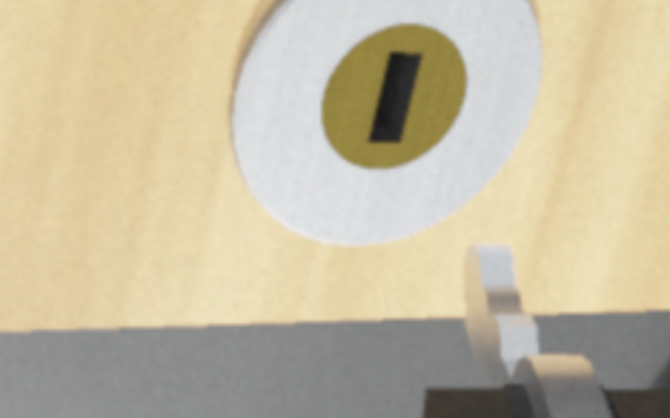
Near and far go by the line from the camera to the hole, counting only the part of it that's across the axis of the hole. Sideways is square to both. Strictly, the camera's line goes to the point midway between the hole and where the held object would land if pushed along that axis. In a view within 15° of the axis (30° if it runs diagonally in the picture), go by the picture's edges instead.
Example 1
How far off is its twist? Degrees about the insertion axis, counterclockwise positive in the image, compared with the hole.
+10

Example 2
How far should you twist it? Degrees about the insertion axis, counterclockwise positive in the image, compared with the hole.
-10

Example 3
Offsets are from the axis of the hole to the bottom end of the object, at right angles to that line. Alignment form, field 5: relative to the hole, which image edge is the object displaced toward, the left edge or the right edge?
Left edge

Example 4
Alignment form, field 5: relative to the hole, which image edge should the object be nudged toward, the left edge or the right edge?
Right edge

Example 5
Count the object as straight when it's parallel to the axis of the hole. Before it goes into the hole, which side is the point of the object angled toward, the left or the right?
It's angled toward the right.

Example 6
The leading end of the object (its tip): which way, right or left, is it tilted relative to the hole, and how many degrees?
Right, 15°

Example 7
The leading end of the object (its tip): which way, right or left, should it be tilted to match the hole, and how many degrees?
Left, 15°

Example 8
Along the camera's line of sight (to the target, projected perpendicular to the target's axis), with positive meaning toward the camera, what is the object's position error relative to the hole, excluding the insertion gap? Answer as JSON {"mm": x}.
{"mm": -3.9}
